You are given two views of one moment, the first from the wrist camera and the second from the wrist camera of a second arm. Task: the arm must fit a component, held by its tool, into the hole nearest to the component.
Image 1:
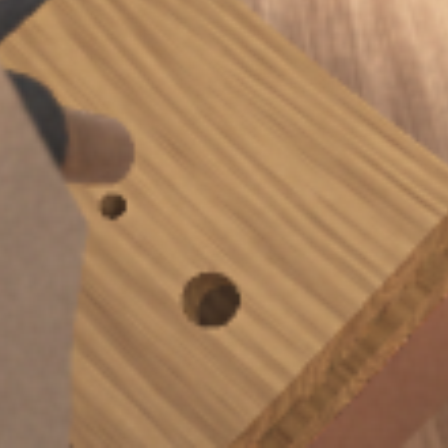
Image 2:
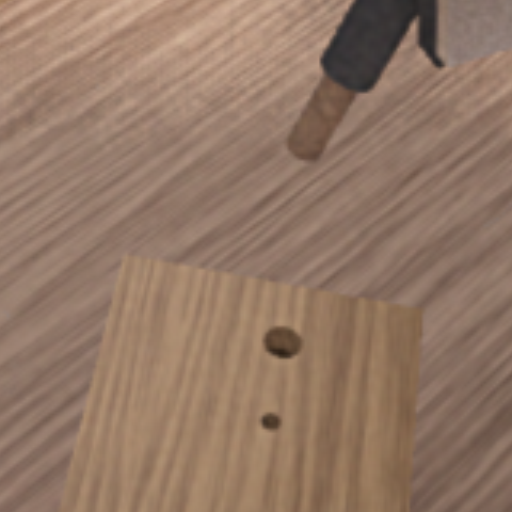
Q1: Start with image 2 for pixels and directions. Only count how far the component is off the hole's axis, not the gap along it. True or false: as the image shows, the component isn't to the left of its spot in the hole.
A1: False
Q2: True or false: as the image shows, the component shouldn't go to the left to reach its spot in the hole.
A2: True
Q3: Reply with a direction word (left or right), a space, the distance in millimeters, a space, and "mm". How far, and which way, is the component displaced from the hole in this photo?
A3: left 4 mm
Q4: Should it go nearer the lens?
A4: Yes
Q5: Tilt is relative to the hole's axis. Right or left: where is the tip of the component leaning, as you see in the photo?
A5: left
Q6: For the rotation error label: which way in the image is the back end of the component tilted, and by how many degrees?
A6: Right, 15°
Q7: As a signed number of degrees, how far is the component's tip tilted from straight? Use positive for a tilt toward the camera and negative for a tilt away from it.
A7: +11°
